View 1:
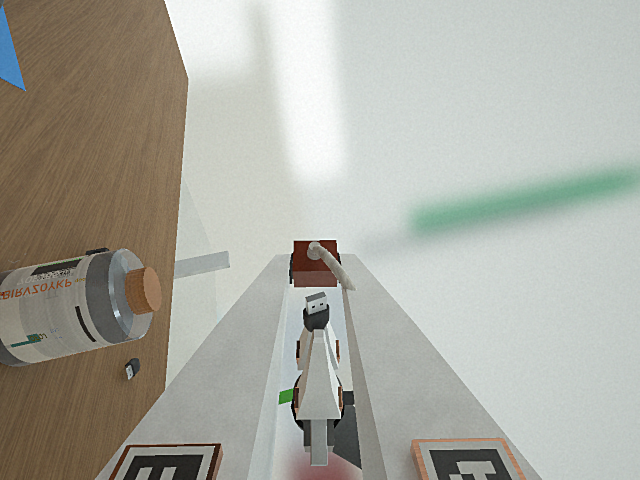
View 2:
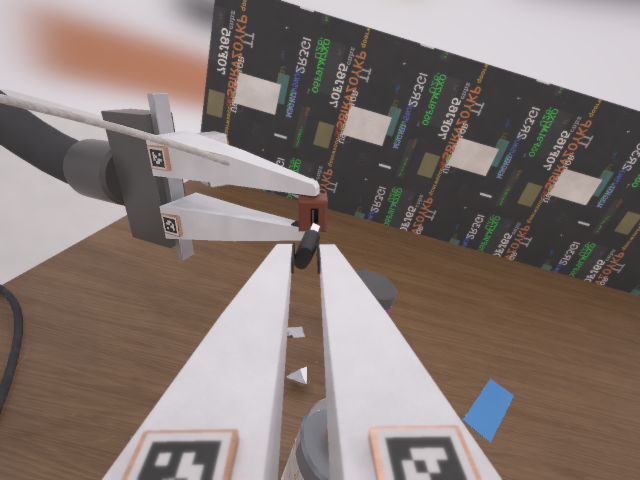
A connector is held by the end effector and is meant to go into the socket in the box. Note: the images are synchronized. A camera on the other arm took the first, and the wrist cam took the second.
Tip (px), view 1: (316, 296)
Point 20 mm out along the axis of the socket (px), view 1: (315, 290)
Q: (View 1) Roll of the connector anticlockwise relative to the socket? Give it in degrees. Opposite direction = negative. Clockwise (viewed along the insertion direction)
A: -21.0
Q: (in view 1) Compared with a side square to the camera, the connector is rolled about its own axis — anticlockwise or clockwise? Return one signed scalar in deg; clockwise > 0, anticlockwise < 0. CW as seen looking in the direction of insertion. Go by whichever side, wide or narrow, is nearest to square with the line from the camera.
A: 20.7
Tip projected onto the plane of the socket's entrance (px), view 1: (315, 273)
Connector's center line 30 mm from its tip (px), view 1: (316, 326)
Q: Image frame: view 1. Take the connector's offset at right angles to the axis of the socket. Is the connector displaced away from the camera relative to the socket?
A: No
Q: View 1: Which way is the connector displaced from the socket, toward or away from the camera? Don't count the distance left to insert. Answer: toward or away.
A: toward
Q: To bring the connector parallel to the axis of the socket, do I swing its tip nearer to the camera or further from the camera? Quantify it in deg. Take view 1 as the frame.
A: Nearer, 9.8°
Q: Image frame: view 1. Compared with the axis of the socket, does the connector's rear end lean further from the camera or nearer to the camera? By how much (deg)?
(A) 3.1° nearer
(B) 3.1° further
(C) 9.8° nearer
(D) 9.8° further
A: C
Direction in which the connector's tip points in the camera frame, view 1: [0.00, -0.75, -0.66]
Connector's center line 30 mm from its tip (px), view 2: (303, 258)
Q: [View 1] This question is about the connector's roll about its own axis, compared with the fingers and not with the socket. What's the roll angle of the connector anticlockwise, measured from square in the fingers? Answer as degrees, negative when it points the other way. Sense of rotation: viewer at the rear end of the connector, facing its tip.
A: -21.0
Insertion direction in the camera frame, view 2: [-0.03, -0.45, 0.89]
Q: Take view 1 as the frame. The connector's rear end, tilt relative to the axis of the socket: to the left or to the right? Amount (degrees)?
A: Right, 0.3°
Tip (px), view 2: (312, 233)
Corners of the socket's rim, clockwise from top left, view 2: (310, 208), (318, 208), (318, 226), (310, 226)
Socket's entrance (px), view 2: (314, 217)
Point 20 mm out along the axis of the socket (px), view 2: (315, 230)
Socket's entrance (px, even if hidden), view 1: (315, 271)
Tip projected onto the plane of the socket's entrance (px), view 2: (312, 216)
